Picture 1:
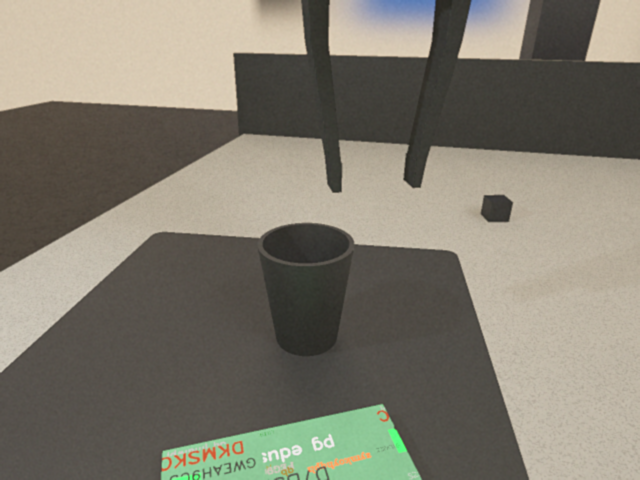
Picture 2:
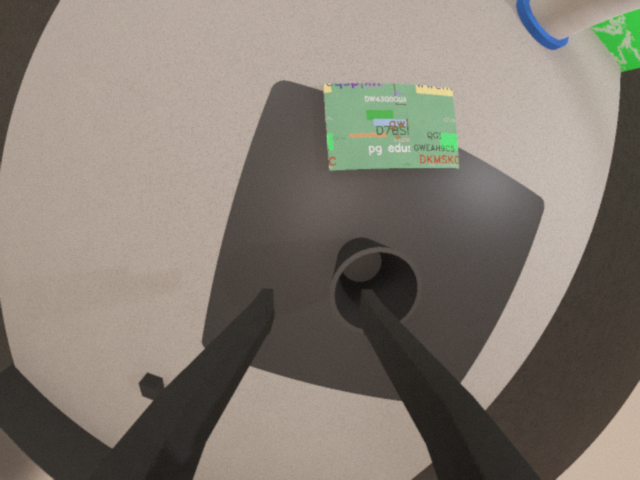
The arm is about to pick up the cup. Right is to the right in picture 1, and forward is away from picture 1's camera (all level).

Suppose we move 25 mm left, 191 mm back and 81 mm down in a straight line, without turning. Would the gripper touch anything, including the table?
No.
